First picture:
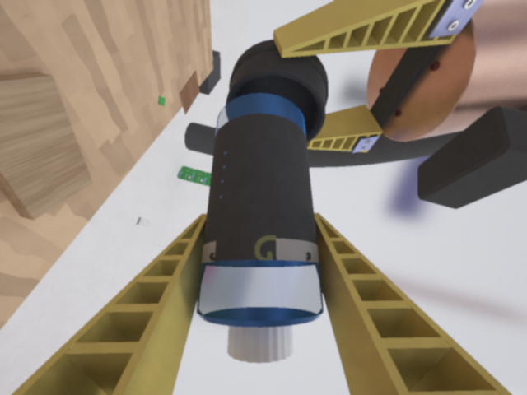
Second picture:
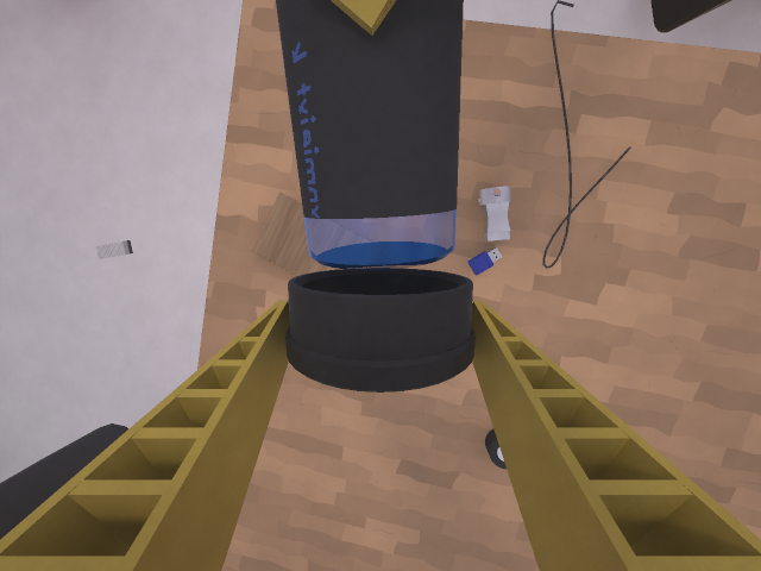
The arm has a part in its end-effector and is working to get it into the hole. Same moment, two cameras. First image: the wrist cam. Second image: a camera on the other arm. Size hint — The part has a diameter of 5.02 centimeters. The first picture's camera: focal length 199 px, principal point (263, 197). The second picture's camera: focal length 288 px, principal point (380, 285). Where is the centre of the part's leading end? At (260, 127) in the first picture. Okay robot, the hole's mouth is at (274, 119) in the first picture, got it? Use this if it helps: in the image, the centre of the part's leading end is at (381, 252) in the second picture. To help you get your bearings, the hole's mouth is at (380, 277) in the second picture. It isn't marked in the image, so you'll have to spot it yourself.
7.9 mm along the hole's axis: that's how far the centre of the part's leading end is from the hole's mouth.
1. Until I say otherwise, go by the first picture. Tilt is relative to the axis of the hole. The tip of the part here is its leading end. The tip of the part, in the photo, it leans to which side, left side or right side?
left

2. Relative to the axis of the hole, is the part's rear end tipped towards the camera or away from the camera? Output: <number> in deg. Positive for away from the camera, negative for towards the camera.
2
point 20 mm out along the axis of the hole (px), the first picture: (269, 145)
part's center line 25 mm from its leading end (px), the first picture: (260, 164)
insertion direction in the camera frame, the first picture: [0.14, -0.90, 0.42]
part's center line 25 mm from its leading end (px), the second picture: (378, 177)
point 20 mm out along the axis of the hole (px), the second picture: (380, 216)
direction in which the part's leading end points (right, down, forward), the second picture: [0.05, 0.95, 0.31]
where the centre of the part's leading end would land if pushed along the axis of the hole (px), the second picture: (381, 274)
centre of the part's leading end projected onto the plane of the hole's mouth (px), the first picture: (262, 117)

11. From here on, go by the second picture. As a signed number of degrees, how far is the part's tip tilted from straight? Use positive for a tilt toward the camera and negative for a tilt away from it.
-8°

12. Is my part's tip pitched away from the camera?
Yes.
